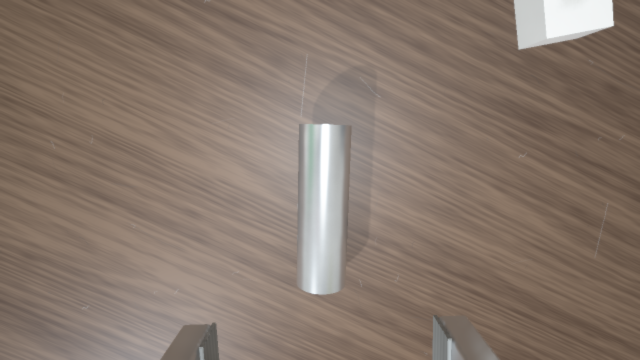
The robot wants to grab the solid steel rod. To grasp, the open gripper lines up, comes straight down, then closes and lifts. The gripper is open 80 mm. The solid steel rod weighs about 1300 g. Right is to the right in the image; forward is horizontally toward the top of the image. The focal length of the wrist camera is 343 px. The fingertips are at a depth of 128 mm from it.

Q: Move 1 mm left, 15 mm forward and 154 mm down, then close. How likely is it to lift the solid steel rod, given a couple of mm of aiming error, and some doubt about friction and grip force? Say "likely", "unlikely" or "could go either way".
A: could go either way

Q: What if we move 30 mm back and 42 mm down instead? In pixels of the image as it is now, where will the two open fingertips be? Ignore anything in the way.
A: (244, 347) and (402, 342)

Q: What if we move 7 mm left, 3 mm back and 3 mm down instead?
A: (201, 347) and (410, 340)

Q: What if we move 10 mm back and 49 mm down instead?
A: (246, 304) and (400, 299)

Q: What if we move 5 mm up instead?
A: (214, 354) and (436, 346)
